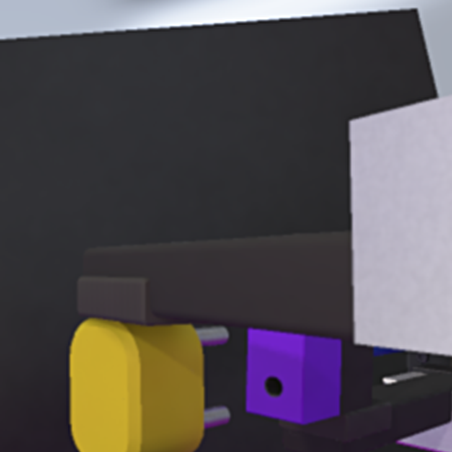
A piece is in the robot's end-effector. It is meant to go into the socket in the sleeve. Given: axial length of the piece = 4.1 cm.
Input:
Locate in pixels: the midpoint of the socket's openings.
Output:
(274, 351)
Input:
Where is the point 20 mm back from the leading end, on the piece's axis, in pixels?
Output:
(167, 383)
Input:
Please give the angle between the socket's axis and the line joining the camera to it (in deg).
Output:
32°
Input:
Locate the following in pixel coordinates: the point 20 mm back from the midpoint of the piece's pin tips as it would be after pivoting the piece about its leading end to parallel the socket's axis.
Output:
(168, 383)
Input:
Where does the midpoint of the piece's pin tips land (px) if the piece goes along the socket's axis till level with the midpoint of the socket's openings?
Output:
(289, 363)
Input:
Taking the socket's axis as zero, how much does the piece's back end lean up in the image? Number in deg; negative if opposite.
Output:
0
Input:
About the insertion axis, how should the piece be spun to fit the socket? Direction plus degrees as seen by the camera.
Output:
CW 3°
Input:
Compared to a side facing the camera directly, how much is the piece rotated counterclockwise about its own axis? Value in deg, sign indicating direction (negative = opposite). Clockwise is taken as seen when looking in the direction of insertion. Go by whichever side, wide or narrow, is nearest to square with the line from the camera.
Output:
-14
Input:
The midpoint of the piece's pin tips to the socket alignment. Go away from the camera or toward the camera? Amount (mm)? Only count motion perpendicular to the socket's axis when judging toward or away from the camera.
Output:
Away, 4 mm
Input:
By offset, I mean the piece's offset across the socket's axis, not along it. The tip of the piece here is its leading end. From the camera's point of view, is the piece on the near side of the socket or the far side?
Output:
The near side.
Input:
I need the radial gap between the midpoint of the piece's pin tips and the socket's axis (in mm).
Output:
5 mm
